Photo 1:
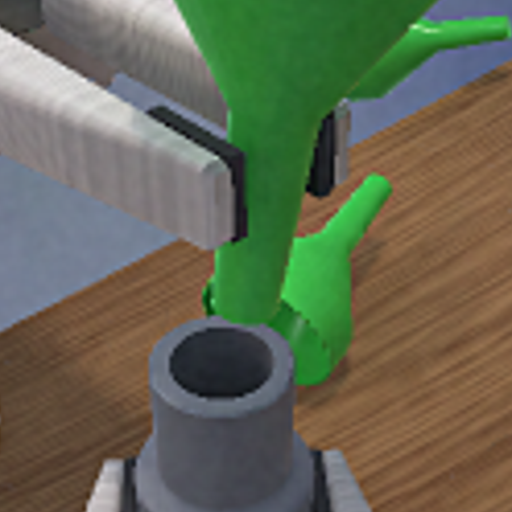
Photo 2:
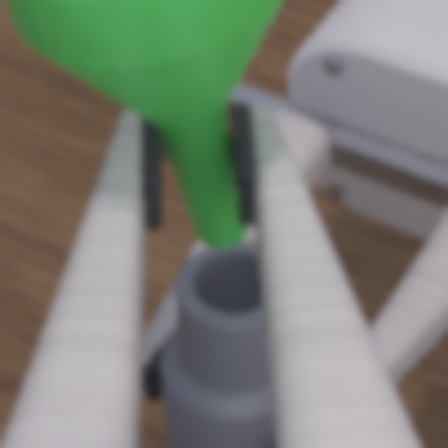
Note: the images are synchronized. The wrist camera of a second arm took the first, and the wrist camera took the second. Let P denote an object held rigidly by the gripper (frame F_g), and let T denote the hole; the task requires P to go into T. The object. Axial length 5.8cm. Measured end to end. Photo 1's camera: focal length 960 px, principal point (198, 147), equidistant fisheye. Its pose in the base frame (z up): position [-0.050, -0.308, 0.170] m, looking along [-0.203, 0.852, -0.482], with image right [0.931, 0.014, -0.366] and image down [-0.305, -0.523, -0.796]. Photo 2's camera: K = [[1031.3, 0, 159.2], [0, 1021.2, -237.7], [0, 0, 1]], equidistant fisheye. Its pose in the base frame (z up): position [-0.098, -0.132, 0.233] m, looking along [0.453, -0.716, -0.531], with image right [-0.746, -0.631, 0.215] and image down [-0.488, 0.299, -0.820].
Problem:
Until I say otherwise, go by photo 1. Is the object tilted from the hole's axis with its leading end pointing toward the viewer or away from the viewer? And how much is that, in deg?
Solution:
6° toward

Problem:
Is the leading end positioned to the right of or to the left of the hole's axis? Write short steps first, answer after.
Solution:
Leading end at (244, 305), hole at (221, 362)
Gap along the axis ≈ 10.2 mm
Pushed straight in, it lands at (244, 365)
Its miss has a component of 23.2 px to the right
Scale that way ≈ 7.93 px/mm
Offset = 23.2 / 7.93 = 2.9 mm
So: right

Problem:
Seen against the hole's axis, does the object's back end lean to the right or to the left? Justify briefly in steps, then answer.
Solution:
Leading end at (244, 305)
30 mm back along its center line: (280, 72)
If it were straight, that would be at (242, 83)
The difference has a component of 40.0 px to the right
At about 9.66 px/mm, that's 40.0 / 9.66 = 4.1 mm
Its back end leans asin(4.1 / 30) = 8° that way, so its leading end points to the left
So: right

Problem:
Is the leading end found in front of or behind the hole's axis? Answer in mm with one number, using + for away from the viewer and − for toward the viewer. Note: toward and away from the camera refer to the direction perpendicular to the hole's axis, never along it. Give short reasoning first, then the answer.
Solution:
Photo 1: leading end at (244, 305), hole at (221, 362)
Photo 2: leading end at (222, 229), hole at (235, 282)
Let g be the gap along the axis, d the offset away from photo 1's camera, and s the offset to the right in photo 1
s ≈ 2.9 mm
In photo 1 it looks 6.7 mm out along the axis: 0.71 g + 0.7 d - 0.01 s = 6.7
In photo 2 it looks 8.4 mm out along the axis: 0.65 g - 0.62 d + 0.45 s = 8.4
Solving: g = 10.2 mm, d = -0.7 mm
So: -0.7
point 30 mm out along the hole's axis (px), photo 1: (216, 163)
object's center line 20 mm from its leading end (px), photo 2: (196, 137)
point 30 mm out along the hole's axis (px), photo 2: (234, 147)
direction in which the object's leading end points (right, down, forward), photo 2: [0.22, 0.92, 0.33]
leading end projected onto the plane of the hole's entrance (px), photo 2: (223, 271)

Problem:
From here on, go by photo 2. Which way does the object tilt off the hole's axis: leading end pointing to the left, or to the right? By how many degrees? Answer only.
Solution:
10° right

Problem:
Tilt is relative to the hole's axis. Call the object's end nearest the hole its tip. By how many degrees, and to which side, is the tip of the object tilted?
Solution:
10° to the right

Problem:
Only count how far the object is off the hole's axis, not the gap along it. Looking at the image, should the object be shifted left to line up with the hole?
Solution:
No

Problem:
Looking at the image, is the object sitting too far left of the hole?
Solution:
Yes
